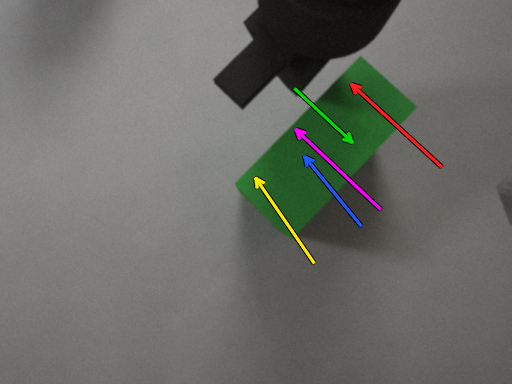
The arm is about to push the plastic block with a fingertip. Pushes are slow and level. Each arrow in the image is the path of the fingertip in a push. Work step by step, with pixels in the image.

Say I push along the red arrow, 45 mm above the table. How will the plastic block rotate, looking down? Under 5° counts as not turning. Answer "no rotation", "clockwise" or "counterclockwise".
Center of mass: (315, 156)
Path: (441, 166) to (352, 84)
Looking along the push, its line passes 59 mm right of the center of mass.
Pushing on the right turns it counterclockwise.
Answer: counterclockwise
